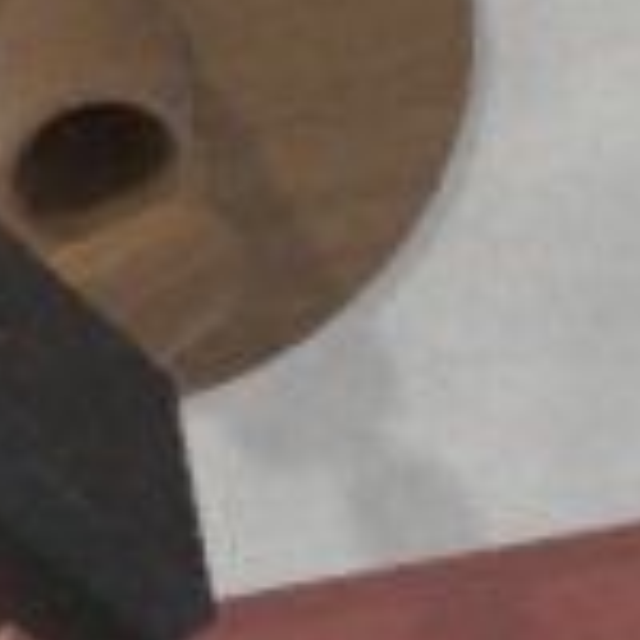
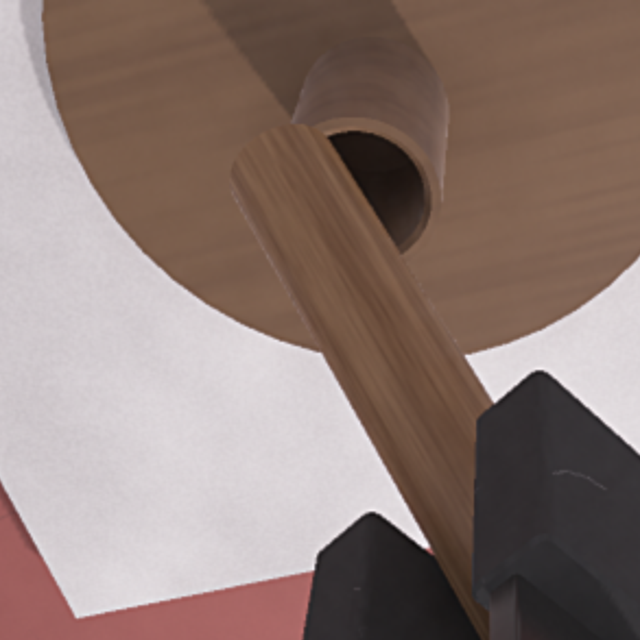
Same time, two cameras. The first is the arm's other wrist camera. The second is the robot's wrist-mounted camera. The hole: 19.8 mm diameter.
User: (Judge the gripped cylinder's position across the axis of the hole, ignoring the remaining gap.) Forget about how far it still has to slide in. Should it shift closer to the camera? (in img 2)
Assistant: No
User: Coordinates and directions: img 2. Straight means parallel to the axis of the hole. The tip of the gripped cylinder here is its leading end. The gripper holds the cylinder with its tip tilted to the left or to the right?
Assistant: The tip is tilted to the left.
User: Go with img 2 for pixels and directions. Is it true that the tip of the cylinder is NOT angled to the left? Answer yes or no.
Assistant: no
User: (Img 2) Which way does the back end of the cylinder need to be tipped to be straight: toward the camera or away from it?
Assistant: The back end needs to be tipped toward the camera.
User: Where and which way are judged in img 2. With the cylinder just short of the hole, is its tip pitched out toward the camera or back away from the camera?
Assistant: Out toward the camera
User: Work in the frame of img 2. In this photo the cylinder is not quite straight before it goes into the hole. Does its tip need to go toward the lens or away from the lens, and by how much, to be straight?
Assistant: Away from the lens, 11°
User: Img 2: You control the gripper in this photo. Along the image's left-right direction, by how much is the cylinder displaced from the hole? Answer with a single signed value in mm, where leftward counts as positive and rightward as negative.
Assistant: +12.1 mm
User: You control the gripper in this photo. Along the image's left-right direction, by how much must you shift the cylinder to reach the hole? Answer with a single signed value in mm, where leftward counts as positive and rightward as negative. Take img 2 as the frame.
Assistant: -12.1 mm
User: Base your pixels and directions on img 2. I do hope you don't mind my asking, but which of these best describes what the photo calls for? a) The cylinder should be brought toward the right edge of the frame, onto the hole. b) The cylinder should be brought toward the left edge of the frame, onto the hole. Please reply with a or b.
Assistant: a
